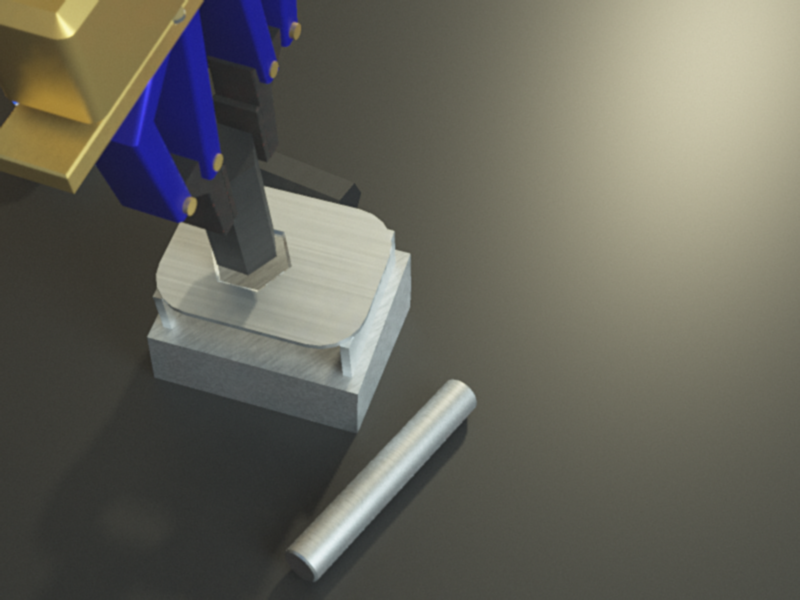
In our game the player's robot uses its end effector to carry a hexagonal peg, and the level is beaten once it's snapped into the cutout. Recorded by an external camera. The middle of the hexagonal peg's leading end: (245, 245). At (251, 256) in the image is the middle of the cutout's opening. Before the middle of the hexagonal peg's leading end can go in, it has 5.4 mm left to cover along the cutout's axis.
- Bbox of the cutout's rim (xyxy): [214, 225, 287, 287]
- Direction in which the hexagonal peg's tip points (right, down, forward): [0.04, 0.47, 0.88]
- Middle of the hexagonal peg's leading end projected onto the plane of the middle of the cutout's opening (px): (247, 255)

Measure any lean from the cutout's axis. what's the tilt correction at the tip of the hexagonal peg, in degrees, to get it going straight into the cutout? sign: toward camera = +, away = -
+4°

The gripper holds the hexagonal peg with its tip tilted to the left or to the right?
The tip is tilted to the right.

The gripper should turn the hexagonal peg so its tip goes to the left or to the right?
So the tip goes to the left.
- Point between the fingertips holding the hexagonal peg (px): (230, 182)

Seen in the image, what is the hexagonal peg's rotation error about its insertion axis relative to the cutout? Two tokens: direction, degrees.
clockwise 4

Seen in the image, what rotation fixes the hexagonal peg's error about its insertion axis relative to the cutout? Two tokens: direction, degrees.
anticlockwise 4

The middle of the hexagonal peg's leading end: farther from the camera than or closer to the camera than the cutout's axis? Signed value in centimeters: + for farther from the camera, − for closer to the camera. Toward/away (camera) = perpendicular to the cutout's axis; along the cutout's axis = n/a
0.05

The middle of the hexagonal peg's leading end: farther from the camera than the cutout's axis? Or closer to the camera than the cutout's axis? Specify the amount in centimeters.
Farther, 0.05 cm
